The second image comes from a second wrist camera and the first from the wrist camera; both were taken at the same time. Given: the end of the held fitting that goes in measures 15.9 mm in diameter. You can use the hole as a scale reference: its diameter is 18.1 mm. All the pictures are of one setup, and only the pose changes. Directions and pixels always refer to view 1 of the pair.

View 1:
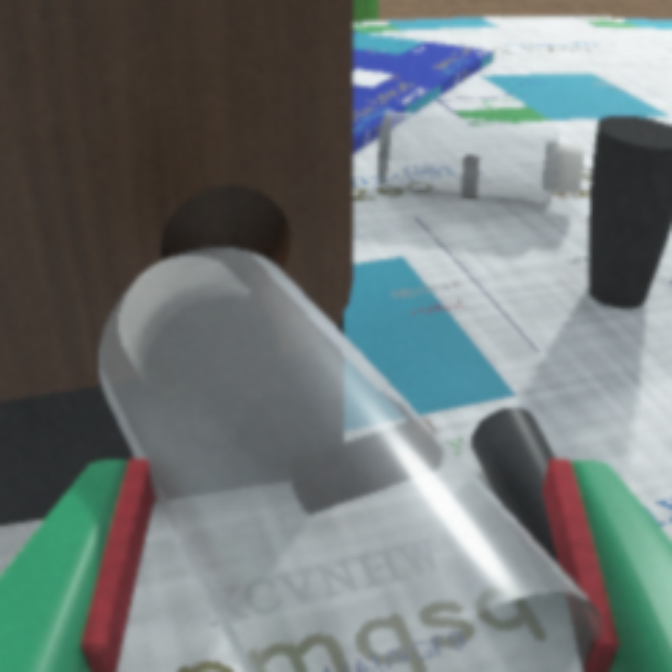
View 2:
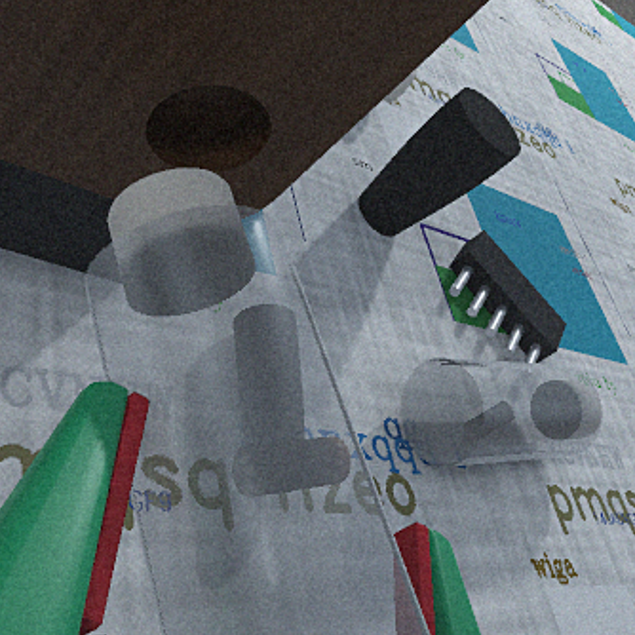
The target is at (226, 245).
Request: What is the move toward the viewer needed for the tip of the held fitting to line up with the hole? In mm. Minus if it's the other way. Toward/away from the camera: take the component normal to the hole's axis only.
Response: -0.9
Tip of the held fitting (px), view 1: (180, 313)

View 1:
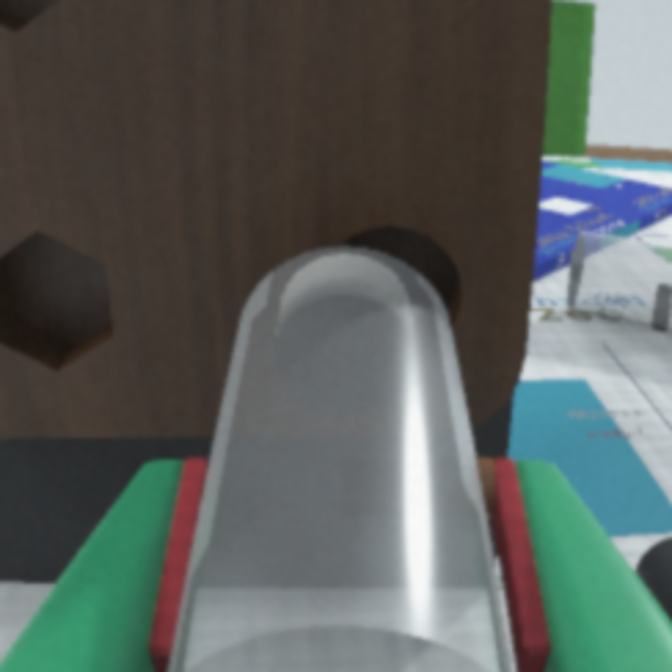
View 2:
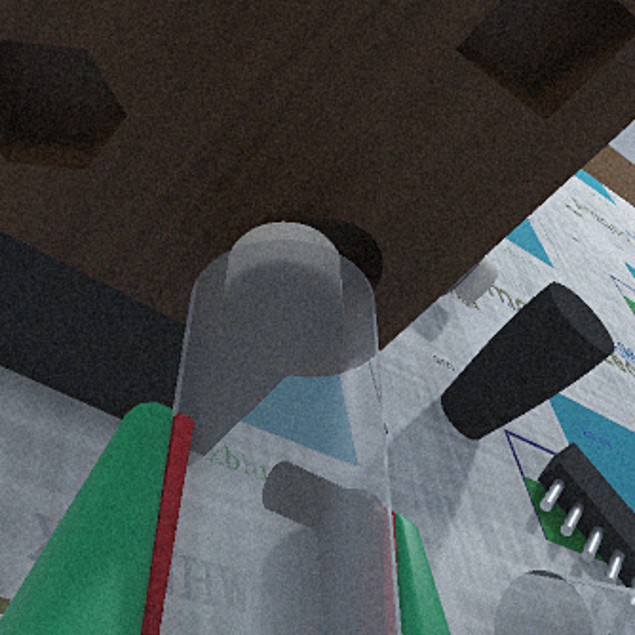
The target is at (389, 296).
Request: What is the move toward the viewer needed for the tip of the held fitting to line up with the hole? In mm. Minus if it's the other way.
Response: 1.2
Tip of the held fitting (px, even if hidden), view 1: (345, 309)

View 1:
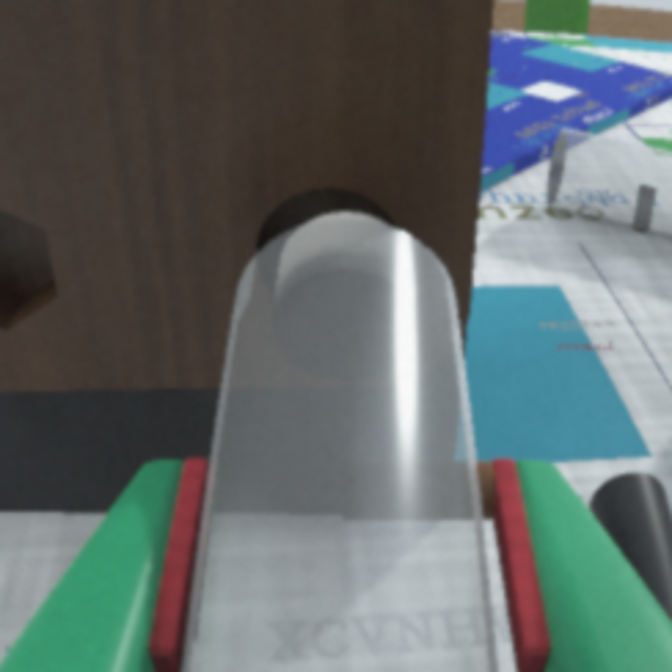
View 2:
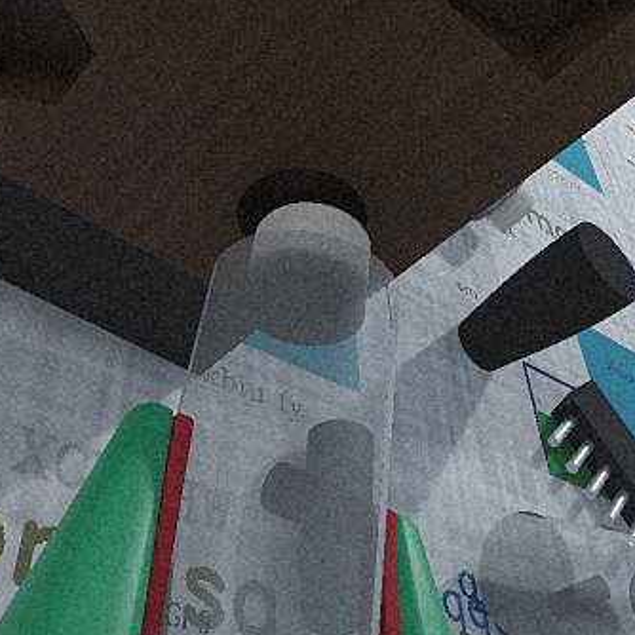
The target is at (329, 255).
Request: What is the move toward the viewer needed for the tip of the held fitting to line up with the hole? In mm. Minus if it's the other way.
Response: -0.2
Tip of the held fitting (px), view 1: (346, 265)

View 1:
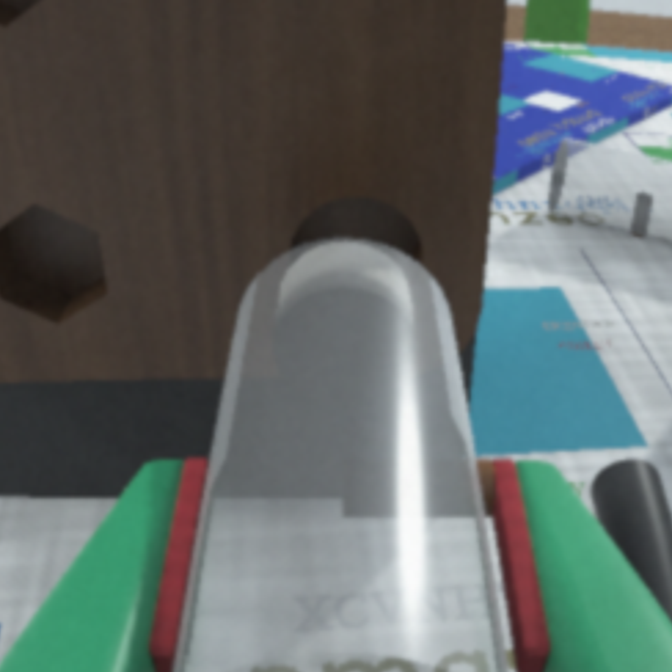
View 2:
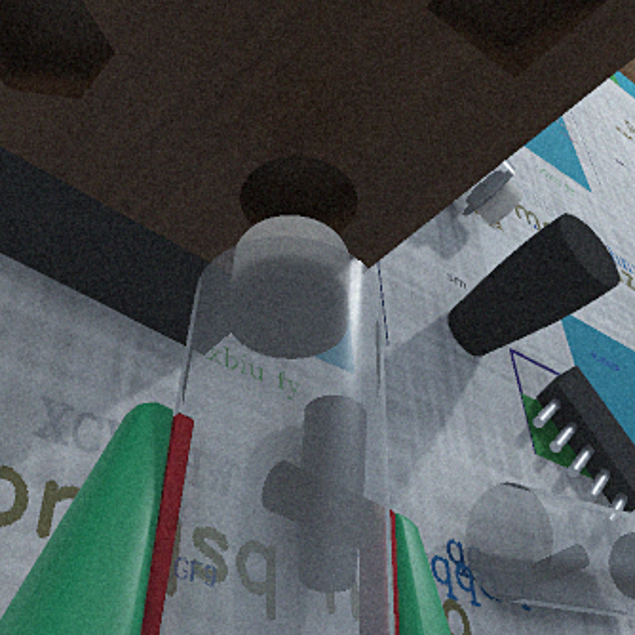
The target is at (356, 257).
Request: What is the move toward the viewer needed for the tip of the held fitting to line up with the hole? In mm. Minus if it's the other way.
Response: -1.4
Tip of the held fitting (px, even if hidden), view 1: (344, 296)

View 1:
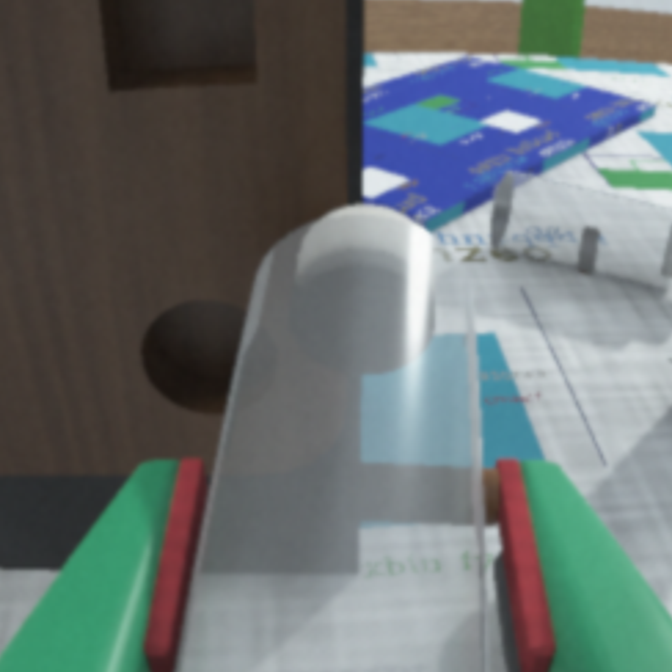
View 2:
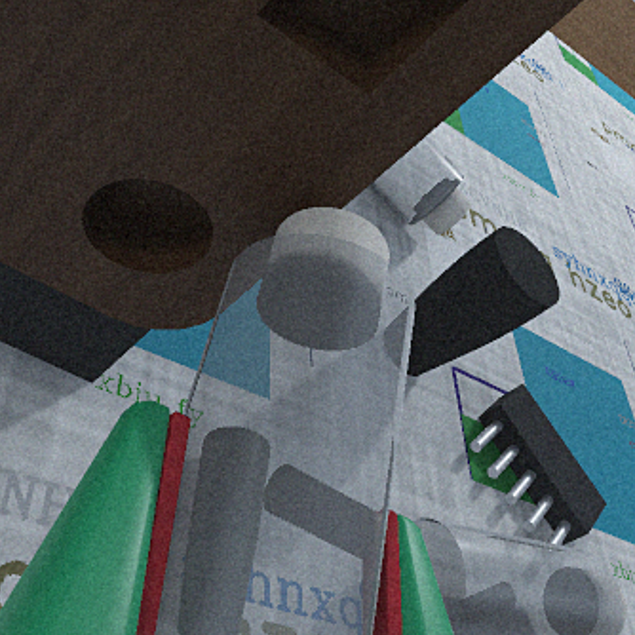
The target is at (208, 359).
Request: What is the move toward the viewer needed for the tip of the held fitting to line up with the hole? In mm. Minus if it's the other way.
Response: -18.2
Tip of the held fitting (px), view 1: (367, 257)

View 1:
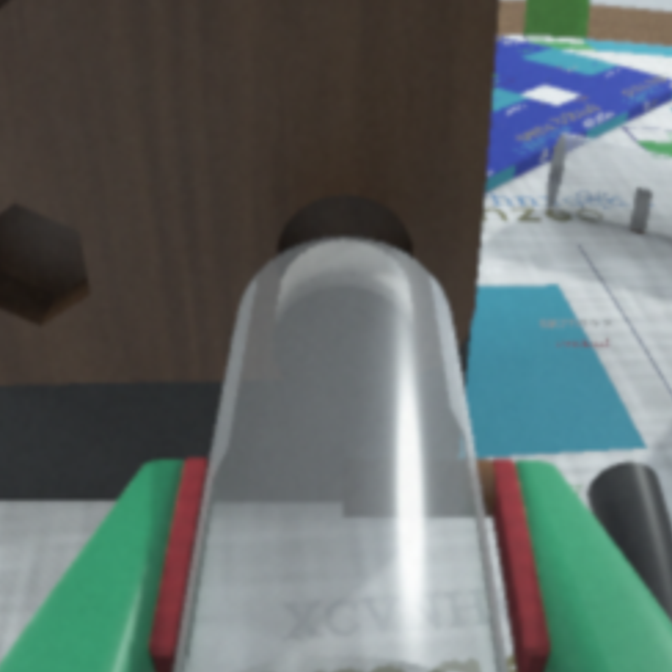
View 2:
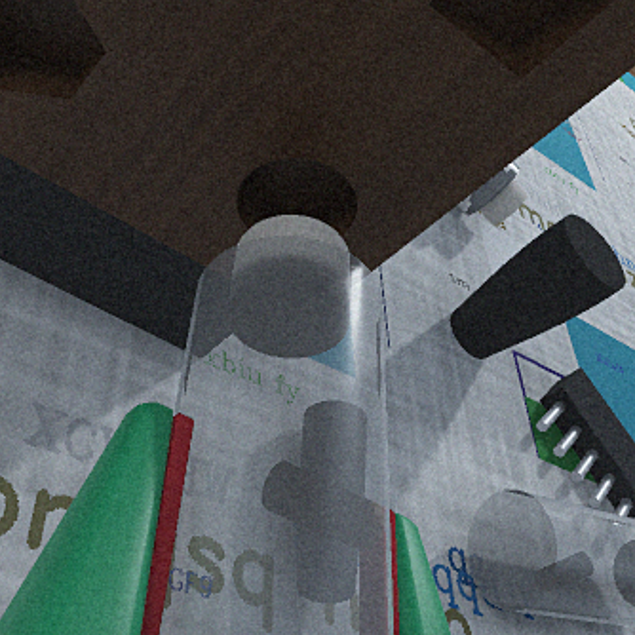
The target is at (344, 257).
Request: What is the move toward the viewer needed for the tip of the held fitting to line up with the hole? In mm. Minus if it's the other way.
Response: 0.0
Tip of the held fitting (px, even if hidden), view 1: (344, 295)
